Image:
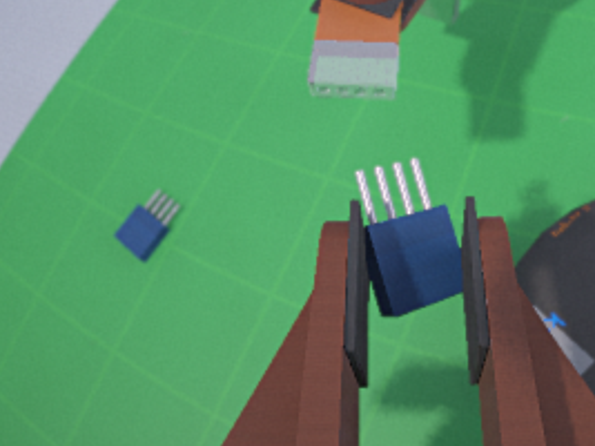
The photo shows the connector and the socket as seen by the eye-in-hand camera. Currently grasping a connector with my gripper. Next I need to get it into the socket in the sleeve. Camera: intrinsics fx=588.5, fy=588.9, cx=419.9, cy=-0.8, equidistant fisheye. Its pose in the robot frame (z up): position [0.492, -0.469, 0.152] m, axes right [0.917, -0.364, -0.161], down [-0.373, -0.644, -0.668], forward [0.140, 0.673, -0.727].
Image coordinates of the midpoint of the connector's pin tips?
(387, 165)
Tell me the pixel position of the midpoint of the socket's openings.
(351, 91)
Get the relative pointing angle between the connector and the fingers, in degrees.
35°
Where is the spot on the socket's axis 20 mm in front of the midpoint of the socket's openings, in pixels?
(340, 191)
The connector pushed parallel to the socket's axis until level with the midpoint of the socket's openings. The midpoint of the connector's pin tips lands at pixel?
(393, 77)
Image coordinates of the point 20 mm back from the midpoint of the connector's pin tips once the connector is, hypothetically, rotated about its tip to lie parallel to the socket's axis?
(379, 285)
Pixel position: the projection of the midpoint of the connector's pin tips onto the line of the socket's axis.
(342, 176)
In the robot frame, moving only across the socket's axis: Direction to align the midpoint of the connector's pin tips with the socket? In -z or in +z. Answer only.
-z
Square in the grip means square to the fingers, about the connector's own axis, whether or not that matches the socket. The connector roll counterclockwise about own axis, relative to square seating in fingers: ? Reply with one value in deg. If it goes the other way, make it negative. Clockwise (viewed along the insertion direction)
-32
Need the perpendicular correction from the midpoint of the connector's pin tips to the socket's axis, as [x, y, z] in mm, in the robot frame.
[-7.9, 3.7, -3.9]
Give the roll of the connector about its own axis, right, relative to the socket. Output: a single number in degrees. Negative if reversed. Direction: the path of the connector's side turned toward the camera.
29
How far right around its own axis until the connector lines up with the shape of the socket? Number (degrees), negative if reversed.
-29
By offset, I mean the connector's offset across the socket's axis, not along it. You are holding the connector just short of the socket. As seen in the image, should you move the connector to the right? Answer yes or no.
No
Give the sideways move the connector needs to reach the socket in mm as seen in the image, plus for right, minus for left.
-7 mm
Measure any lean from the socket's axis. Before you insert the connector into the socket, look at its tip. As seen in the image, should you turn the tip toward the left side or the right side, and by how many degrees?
The right side, 20 degrees
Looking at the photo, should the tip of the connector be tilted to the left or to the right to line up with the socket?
To the right.
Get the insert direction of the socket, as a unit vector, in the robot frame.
[0.41, 0.91, 0.03]
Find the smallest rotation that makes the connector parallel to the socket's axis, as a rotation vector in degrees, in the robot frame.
[-20, 9, -15]
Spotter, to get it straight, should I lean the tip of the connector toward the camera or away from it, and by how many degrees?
Away from the camera, 18°
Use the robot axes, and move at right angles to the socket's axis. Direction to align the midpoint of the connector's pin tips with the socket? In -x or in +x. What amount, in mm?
-x, 8 mm
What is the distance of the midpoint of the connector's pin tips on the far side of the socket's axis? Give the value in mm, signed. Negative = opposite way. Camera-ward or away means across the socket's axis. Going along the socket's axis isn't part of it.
-6
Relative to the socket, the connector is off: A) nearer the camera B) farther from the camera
A
